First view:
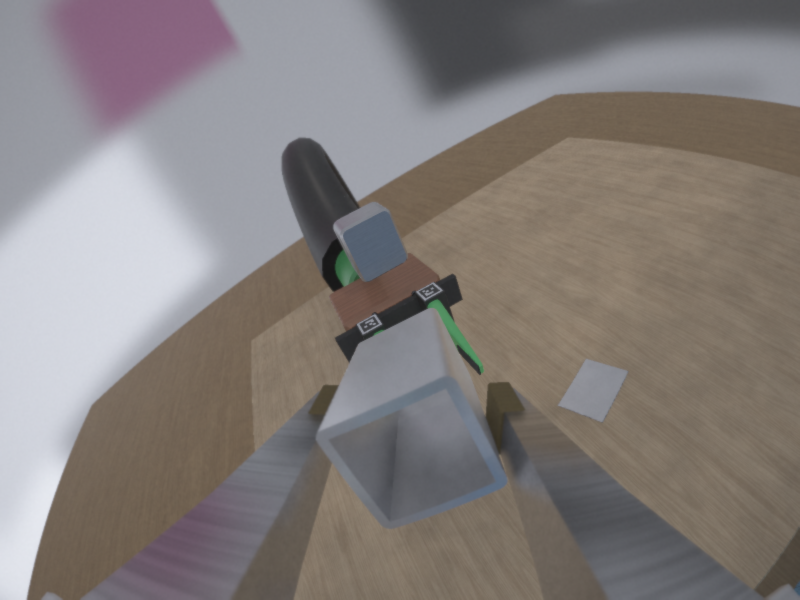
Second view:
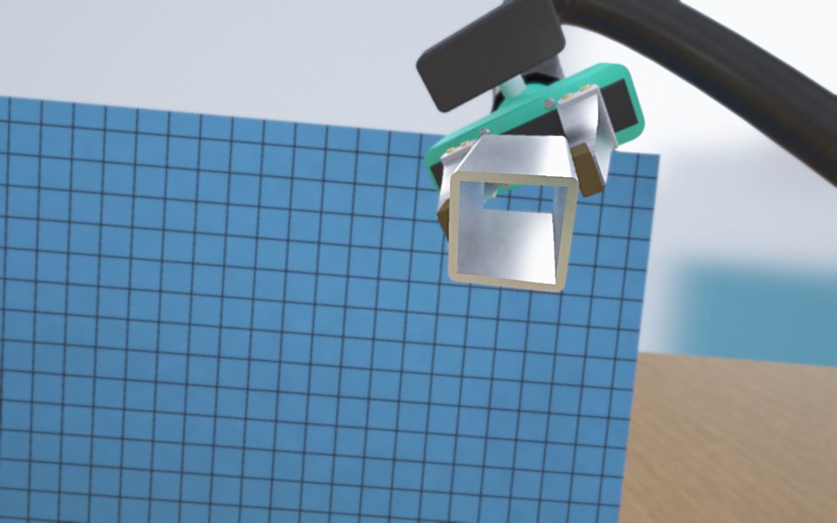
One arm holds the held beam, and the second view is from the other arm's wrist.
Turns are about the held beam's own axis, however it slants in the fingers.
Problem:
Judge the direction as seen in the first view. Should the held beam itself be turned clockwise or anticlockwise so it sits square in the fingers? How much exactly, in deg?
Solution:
clockwise, 26.2 degrees

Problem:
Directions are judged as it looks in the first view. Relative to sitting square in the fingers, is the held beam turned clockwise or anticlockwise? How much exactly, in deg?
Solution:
anticlockwise, 26.2 degrees

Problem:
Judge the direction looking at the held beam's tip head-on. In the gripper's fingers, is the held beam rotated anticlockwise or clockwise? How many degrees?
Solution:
clockwise, 26.2 degrees

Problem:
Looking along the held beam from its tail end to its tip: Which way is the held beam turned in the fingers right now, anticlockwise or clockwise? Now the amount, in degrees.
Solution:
anticlockwise, 26.2 degrees
